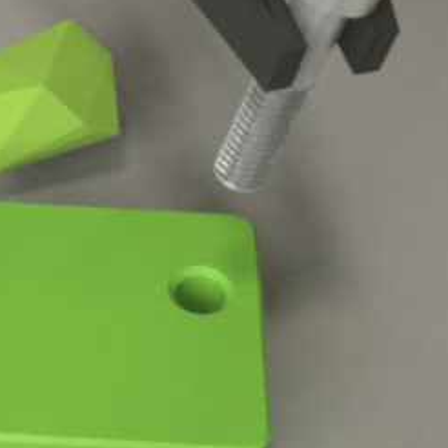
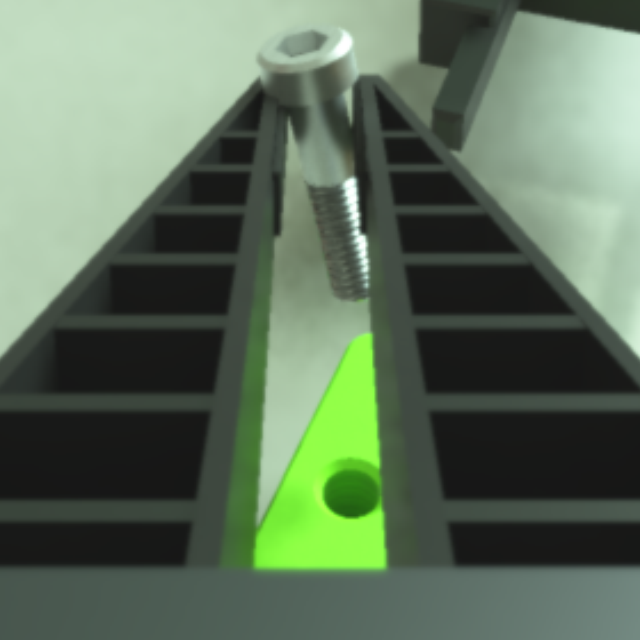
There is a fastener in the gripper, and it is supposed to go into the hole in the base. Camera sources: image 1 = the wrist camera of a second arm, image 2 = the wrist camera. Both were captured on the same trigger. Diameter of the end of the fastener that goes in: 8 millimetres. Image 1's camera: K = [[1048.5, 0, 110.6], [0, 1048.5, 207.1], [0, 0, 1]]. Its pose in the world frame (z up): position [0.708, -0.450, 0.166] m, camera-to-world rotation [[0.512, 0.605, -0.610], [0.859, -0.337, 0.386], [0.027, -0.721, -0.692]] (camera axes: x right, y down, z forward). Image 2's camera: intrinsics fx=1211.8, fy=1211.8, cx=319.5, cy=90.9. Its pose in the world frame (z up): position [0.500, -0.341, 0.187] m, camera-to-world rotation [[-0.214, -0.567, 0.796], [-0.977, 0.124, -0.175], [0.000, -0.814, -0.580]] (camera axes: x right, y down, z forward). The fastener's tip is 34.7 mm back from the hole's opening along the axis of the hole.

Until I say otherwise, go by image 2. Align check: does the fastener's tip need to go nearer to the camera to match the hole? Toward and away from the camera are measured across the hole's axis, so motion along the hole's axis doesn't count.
yes

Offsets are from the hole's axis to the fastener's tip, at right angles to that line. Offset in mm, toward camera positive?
-8.5 mm

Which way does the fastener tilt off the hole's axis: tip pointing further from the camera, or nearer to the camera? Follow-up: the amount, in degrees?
6° nearer

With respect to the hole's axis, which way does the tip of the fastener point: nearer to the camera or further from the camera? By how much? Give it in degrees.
6° nearer

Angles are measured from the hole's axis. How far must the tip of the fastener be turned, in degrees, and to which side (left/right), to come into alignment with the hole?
12 degrees, left
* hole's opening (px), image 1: [200, 289]
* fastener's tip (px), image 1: [238, 174]
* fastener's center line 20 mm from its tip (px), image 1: [288, 70]
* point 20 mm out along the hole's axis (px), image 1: [211, 207]
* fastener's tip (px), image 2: [358, 286]
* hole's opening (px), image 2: [351, 488]
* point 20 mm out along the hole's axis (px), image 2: [353, 401]
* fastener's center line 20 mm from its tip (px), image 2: [331, 170]
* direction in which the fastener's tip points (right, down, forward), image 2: [0.20, 0.86, 0.47]
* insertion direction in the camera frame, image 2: [0.00, 0.81, 0.58]
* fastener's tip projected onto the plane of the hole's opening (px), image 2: [354, 443]
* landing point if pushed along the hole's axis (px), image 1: [215, 326]
